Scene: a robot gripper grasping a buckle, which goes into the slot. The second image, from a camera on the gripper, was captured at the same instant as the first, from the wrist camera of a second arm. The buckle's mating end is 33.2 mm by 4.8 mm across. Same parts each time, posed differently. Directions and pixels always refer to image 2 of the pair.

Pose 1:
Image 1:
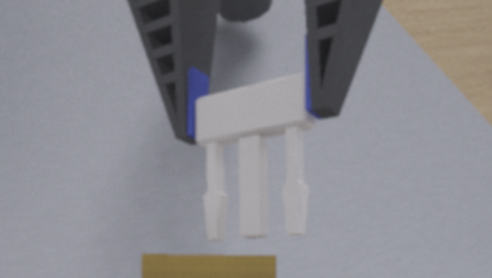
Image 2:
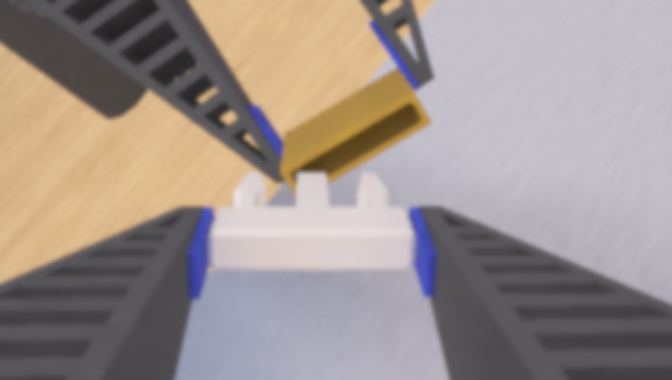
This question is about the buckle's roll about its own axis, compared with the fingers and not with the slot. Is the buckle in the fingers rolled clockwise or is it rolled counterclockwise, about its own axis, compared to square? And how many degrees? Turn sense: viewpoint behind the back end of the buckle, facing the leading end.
0°

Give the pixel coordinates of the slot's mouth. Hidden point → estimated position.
[355, 147]

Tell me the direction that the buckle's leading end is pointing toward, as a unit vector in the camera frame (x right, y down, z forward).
[-0.07, -0.17, 0.98]

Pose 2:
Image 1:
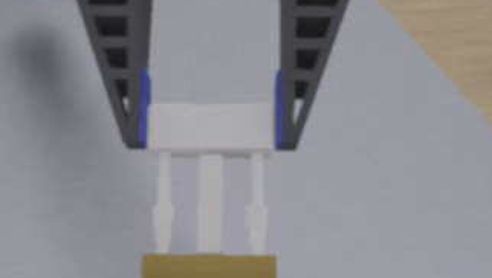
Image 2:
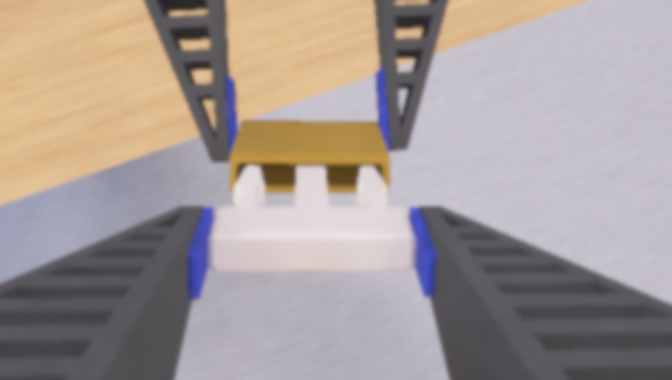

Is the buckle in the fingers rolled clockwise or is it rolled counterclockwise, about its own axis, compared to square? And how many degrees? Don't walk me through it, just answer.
0°

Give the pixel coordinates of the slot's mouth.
[310, 175]

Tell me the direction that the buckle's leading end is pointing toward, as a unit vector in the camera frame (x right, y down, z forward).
[-0.08, -0.22, 0.97]

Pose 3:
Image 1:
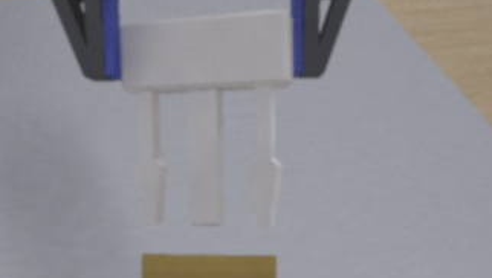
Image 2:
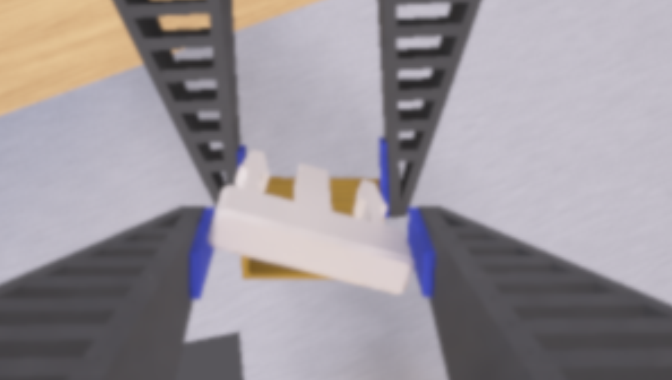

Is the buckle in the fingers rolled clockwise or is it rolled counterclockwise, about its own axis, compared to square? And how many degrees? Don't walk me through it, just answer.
Clockwise, 16°

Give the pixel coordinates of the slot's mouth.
[314, 266]

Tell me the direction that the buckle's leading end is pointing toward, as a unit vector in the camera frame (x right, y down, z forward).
[-0.07, -0.22, 0.97]

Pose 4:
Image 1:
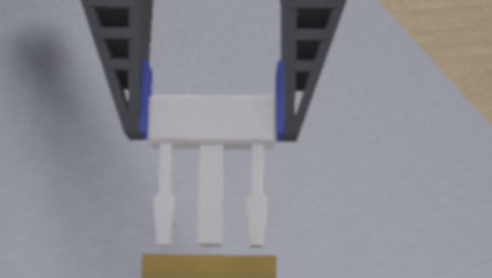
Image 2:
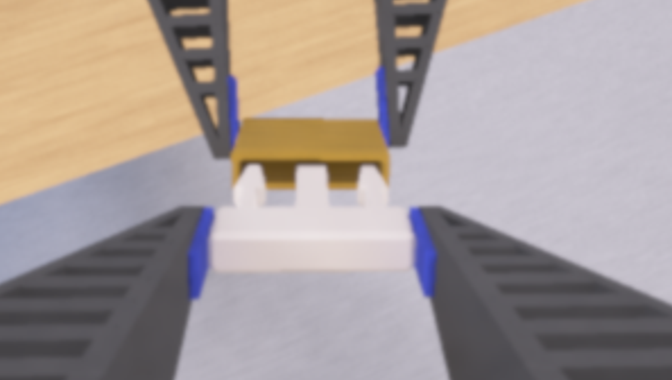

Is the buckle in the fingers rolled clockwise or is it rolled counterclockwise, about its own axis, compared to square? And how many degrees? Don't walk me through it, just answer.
0°

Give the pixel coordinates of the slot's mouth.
[311, 171]

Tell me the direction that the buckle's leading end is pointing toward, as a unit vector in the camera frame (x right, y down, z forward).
[-0.07, -0.22, 0.97]

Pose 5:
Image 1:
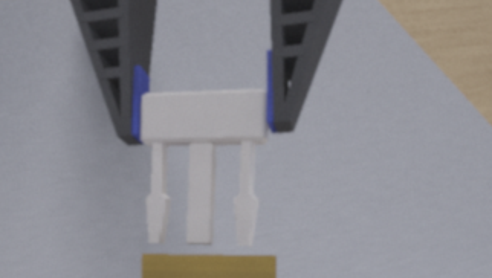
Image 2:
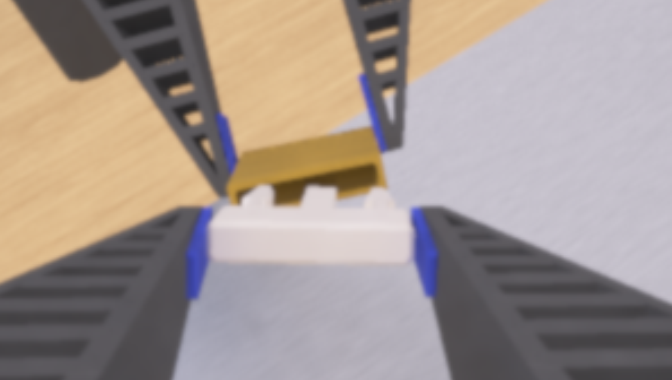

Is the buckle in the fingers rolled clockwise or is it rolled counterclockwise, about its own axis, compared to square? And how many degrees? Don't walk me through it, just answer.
0°

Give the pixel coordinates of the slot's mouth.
[307, 187]

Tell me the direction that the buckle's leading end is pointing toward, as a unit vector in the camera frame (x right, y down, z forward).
[-0.01, -0.07, 1.00]

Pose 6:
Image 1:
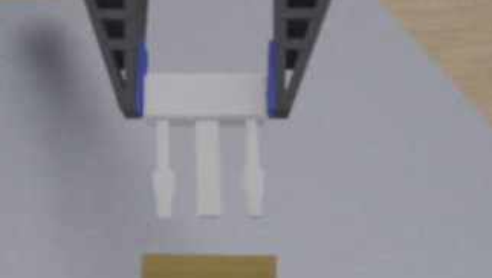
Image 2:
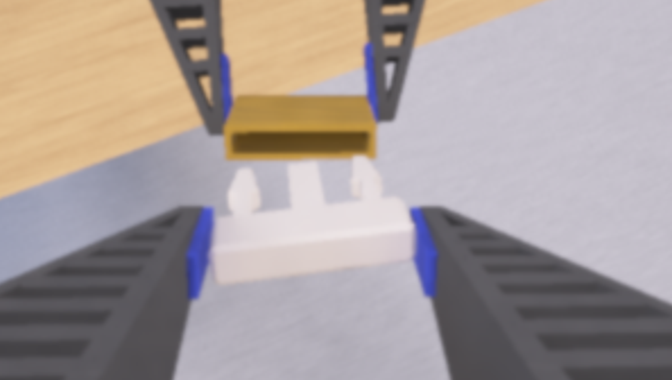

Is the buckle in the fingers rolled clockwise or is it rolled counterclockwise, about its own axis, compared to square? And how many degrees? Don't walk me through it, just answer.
Counterclockwise, 6°

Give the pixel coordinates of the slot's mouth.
[301, 142]

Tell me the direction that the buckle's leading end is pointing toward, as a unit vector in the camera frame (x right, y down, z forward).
[-0.13, -0.25, 0.96]
